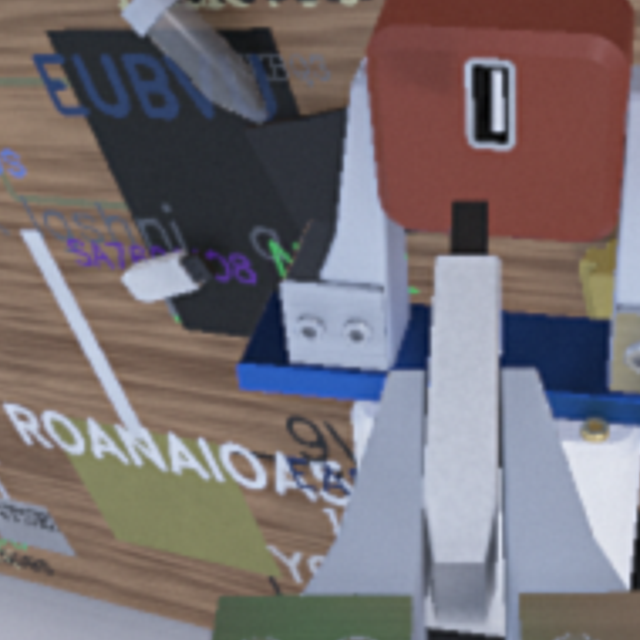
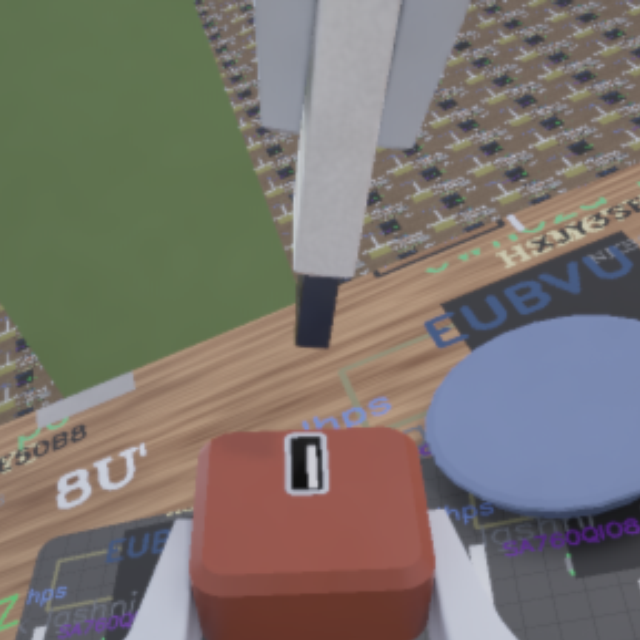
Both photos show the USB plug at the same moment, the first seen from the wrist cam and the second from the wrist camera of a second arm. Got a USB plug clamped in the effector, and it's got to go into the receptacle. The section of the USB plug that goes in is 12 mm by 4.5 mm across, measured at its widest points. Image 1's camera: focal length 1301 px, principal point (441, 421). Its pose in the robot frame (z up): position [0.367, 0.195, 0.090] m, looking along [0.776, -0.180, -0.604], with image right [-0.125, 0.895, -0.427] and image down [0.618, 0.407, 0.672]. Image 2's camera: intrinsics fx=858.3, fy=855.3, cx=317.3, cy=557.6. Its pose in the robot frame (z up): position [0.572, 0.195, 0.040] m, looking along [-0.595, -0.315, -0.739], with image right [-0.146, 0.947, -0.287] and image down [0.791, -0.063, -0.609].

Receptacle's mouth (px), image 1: (490, 105)
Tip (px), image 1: (470, 237)
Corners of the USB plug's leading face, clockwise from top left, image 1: (451, 199), (488, 199), (488, 272), (453, 272)
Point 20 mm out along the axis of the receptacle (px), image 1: (468, 192)
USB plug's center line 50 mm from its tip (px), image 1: (460, 570)
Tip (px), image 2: (311, 321)
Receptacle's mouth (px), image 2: (306, 462)
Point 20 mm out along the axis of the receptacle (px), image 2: (302, 359)
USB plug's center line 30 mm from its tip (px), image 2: (342, 89)
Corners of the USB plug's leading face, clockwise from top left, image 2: (294, 293), (327, 296), (329, 350), (294, 347)
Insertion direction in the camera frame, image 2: [0.02, 0.65, 0.76]
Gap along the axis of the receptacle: 27.3 mm
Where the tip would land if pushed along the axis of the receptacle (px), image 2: (315, 468)
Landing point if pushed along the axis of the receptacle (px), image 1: (501, 114)

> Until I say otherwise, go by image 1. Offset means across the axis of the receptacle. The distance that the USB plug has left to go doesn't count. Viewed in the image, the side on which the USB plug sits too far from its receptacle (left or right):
Right

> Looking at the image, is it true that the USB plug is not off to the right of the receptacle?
No

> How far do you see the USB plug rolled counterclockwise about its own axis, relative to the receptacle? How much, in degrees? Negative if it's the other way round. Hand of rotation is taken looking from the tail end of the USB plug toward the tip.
-1.1

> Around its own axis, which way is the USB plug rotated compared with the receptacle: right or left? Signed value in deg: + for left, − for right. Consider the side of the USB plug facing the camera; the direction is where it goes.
-1.1

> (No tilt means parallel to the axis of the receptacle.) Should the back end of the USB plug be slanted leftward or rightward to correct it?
It should be slanted leftward.

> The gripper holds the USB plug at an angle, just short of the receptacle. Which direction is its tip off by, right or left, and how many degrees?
Left, 8.0 degrees

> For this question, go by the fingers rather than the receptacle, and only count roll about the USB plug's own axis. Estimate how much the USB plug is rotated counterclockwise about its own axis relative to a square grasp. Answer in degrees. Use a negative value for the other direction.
0.5

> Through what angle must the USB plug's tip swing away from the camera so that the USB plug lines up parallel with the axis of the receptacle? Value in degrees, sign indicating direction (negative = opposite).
0.7

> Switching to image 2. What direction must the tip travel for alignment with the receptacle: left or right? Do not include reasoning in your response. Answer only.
Left

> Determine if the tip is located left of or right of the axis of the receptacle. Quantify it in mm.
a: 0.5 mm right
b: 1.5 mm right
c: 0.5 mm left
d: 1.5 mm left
b
